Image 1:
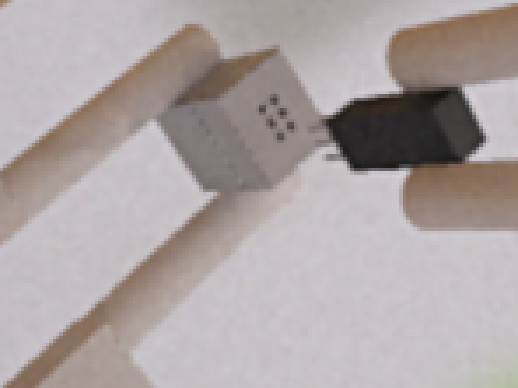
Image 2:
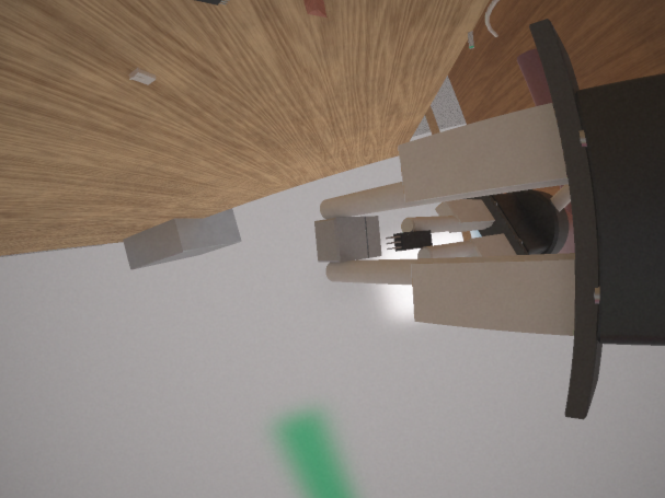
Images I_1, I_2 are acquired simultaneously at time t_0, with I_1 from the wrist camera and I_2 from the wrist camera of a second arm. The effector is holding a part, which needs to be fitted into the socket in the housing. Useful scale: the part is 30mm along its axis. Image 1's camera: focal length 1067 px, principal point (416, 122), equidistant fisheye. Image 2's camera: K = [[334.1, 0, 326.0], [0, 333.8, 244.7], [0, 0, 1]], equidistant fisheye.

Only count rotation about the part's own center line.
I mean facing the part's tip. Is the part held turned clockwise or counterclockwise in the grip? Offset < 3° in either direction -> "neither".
Clockwise
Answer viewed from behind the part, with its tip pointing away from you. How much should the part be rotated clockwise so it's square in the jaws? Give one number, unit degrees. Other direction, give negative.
+27.7
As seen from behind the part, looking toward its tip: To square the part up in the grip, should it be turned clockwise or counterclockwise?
Clockwise
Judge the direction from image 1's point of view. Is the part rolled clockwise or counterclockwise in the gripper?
Counterclockwise
